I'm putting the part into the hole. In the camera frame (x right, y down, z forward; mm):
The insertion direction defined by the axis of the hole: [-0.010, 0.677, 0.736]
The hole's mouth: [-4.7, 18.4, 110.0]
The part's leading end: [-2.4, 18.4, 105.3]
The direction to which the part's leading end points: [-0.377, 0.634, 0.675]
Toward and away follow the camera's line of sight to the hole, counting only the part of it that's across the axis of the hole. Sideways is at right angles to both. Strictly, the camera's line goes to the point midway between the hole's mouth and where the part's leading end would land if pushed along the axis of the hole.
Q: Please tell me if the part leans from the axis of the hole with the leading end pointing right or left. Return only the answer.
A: Left

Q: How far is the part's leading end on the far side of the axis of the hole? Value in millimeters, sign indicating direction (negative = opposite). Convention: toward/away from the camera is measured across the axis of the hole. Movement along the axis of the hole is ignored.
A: -3

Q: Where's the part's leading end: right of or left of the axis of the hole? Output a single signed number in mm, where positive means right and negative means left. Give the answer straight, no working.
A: 2
